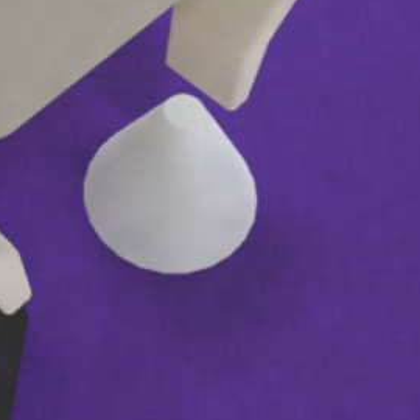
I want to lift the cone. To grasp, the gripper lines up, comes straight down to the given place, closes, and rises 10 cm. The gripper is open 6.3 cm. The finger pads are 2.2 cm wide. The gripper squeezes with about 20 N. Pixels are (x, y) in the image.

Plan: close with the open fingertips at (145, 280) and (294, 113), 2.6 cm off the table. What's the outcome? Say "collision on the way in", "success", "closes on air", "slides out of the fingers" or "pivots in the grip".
slides out of the fingers
